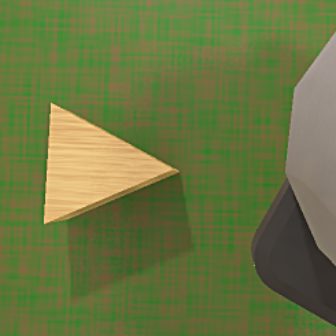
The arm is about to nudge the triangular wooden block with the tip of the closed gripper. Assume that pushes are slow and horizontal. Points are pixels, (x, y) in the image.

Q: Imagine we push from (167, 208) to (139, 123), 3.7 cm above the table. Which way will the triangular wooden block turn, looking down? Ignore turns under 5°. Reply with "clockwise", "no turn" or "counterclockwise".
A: counterclockwise
